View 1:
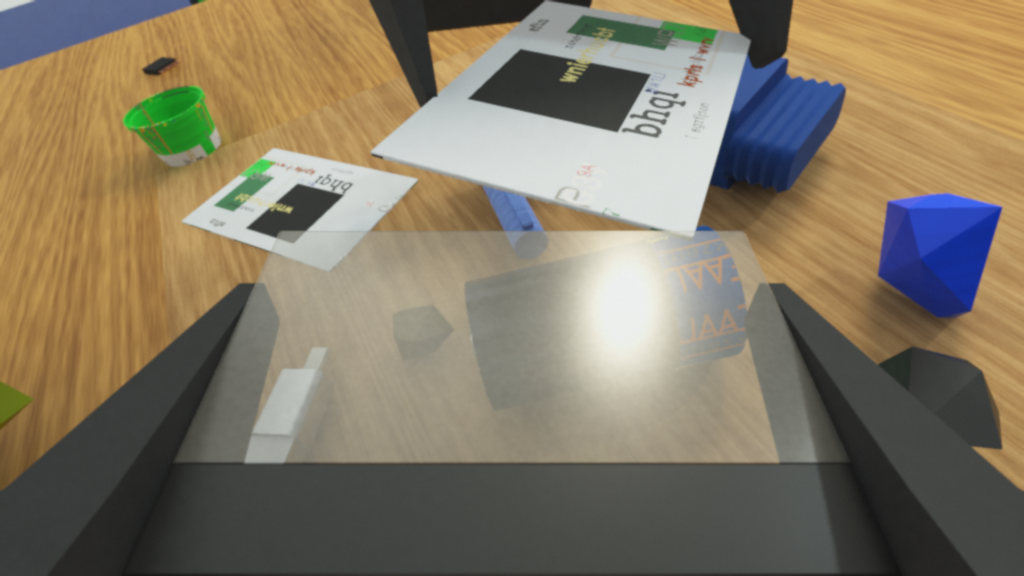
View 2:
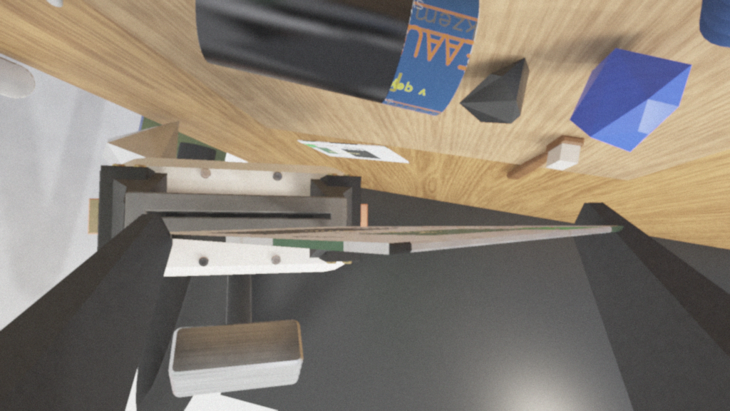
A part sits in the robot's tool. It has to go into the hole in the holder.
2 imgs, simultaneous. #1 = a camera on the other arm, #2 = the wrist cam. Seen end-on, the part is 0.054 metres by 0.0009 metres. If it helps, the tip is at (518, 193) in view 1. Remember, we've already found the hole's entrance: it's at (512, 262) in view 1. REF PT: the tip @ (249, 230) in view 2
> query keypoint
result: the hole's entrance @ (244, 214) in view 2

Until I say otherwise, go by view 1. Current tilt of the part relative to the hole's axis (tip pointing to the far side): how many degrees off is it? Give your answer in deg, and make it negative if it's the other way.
-1

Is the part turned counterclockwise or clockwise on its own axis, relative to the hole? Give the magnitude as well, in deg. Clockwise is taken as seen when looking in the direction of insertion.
counterclockwise, 2 degrees

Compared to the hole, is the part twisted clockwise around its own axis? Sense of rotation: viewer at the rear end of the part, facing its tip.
no

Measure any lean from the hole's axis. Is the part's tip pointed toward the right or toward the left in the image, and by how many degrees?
Toward the left, 23°

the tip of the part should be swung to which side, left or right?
right

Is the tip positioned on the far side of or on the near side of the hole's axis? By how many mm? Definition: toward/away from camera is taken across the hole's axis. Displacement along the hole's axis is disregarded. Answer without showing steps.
near side, 5 mm

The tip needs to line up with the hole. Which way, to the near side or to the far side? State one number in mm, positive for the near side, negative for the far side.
-5
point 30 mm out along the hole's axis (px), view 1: (512, 154)
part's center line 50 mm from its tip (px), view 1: (606, 71)
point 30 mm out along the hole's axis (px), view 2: (247, 213)
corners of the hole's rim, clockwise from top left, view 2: (148, 210), (329, 213), (329, 218), (148, 216)
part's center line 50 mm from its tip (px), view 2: (361, 232)
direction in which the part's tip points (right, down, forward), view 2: [-0.65, 0.04, 0.76]
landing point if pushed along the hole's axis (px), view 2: (248, 229)
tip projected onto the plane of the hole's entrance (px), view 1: (519, 238)

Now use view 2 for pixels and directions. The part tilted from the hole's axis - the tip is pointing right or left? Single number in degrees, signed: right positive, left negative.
-23

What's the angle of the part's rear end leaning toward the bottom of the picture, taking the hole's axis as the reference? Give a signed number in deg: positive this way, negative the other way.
-1

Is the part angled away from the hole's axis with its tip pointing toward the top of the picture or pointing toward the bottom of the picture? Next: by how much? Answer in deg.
down, 1 degree
